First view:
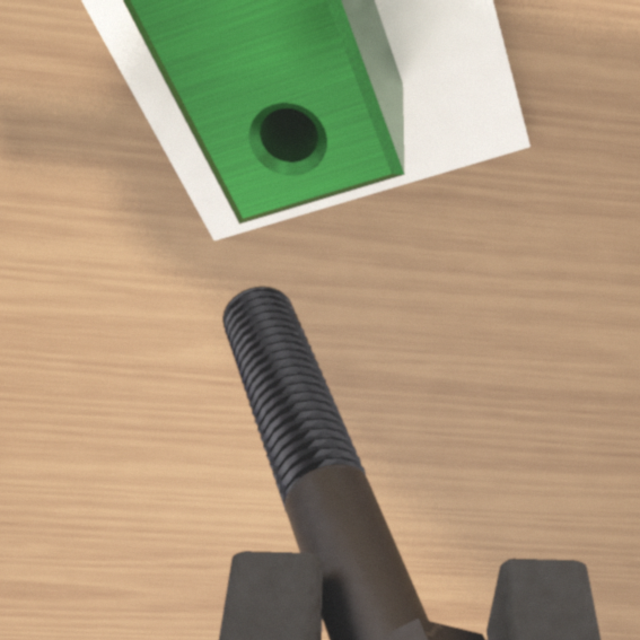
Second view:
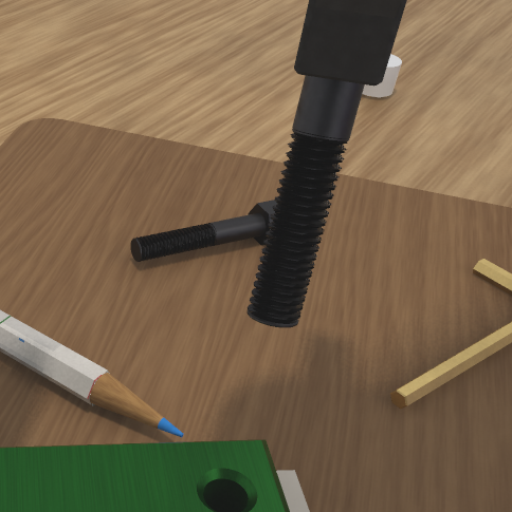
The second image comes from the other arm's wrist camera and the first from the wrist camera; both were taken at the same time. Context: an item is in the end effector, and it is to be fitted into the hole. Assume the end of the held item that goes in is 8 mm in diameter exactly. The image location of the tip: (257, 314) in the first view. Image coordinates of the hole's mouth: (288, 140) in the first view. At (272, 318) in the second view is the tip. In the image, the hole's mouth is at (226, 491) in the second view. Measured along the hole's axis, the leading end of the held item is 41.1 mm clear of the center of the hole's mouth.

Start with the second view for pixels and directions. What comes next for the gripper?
Swing the item's back end 19 degrees closer to the camera, pivoting on its tip. Then slide it straight in.

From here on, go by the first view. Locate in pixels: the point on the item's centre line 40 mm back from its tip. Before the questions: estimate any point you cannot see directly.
(372, 611)

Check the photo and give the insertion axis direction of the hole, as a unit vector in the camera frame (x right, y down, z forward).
[-0.03, -0.67, 0.74]

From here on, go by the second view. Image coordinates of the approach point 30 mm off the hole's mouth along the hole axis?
(257, 372)

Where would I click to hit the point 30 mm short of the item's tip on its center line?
(325, 114)

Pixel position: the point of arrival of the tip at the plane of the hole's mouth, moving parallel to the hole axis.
(226, 491)

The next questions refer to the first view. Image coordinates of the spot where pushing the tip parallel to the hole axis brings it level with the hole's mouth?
(289, 140)

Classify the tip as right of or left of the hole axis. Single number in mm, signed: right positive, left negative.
0
